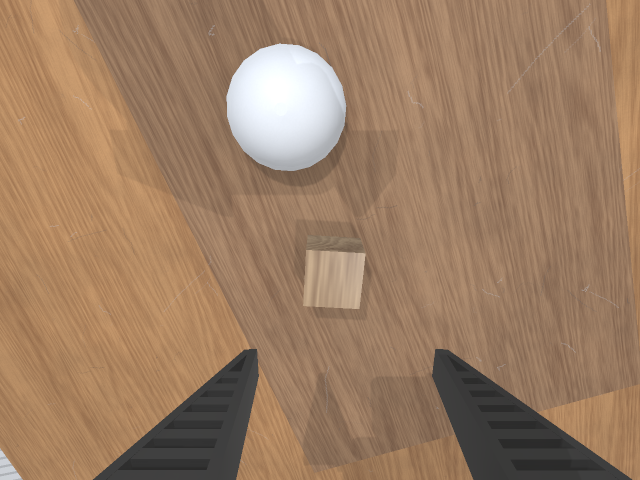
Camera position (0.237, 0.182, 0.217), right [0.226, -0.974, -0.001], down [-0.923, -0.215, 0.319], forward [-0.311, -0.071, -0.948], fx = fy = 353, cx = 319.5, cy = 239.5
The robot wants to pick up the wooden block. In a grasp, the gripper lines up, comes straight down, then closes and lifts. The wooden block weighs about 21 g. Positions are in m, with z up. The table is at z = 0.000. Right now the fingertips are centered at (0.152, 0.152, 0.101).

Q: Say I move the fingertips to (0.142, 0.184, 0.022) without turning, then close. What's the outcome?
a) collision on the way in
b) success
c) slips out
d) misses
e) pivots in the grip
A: a

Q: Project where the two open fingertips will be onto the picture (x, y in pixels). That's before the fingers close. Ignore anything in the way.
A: (226, 281) and (339, 281)

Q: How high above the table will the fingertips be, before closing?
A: 0.022 m
